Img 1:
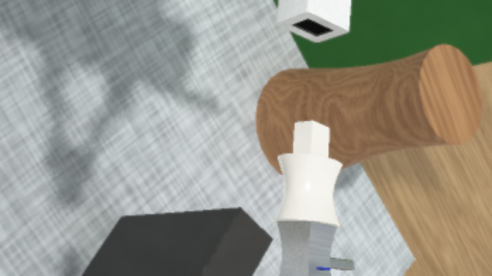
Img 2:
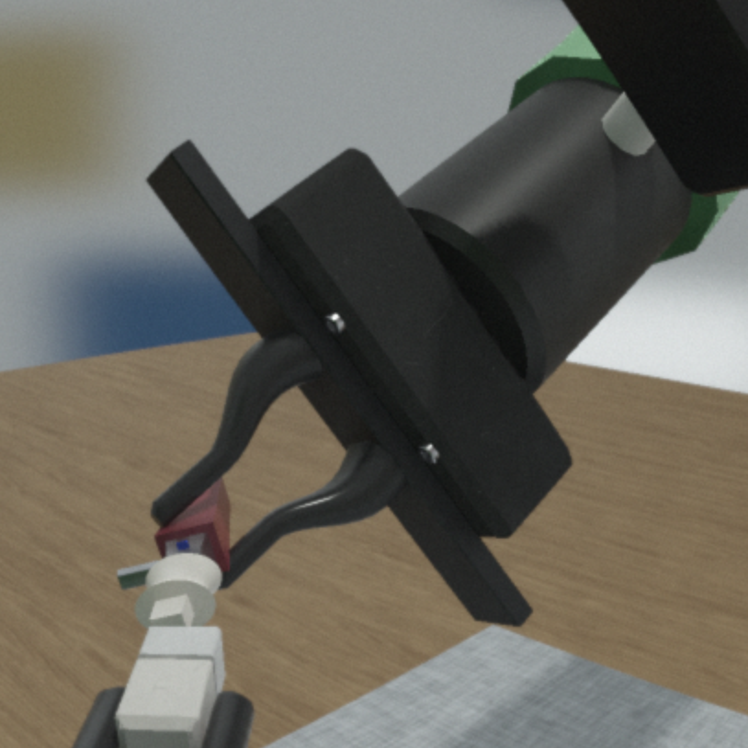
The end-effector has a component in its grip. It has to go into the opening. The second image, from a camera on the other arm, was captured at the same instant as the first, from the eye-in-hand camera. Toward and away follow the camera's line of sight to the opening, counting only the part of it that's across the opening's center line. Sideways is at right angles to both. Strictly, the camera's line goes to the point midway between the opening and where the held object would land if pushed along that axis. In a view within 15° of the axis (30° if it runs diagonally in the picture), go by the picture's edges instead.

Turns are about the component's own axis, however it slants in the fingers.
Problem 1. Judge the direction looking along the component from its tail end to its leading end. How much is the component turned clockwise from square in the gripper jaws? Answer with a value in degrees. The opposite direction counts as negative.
-21
